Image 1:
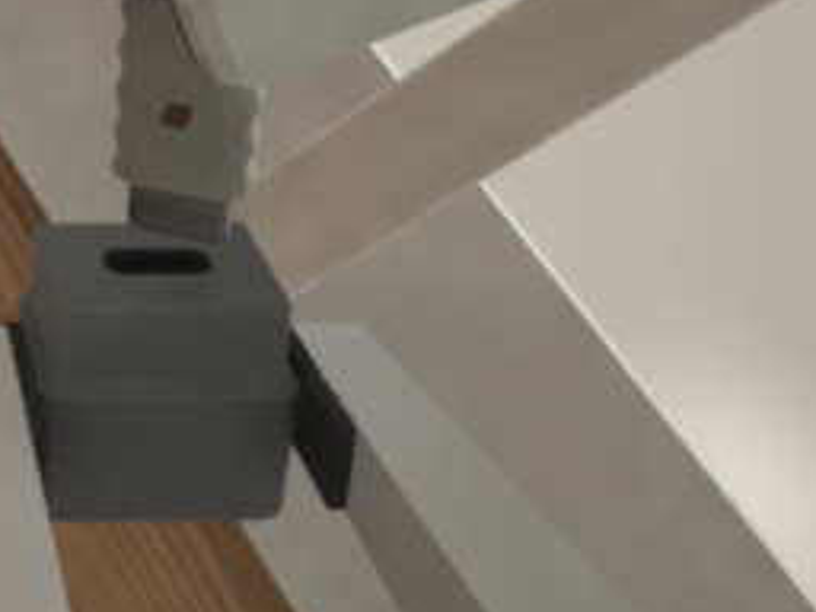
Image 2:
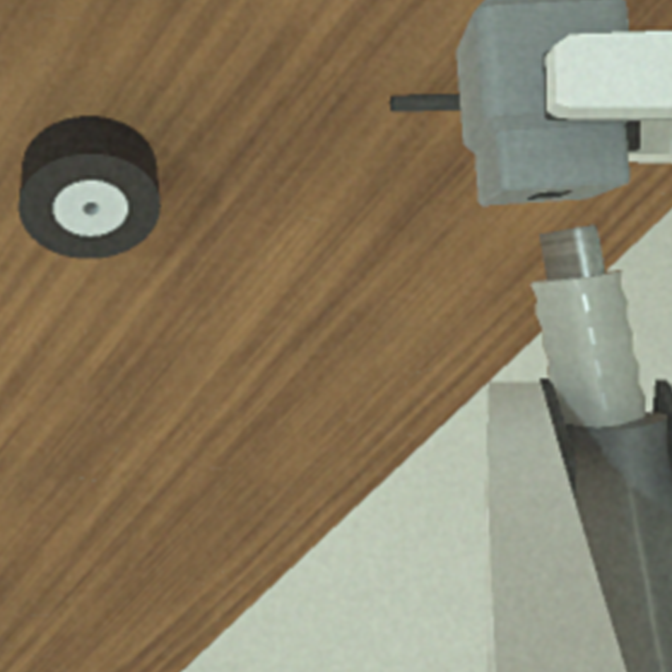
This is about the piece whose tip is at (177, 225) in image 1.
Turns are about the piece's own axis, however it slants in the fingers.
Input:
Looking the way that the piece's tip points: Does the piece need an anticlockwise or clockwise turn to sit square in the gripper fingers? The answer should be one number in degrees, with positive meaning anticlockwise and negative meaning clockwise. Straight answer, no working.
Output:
28
